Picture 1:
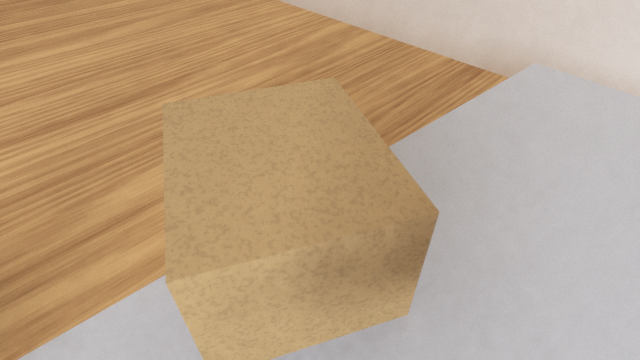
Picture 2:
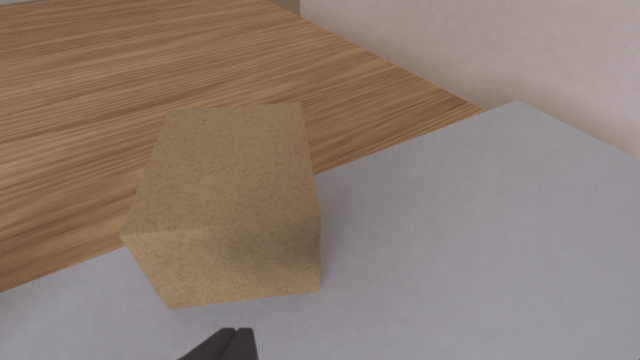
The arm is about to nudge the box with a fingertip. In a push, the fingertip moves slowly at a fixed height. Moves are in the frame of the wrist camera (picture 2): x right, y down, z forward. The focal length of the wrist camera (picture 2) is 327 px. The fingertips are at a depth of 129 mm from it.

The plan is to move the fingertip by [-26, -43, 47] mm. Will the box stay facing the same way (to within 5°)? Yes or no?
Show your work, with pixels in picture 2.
The push goes from [237, 338] to [211, 215].
In picture 2, it goes mostly up.
The center of mass is at [240, 196]. Projected to the push's height, it's at [235, 174].
The push's line passes left of the center of mass.
Pushing up, left of the center of mass, turns it clockwise.
Answer: No

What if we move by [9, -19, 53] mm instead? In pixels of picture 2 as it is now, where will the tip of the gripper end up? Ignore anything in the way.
[277, 257]

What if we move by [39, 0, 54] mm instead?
[330, 291]
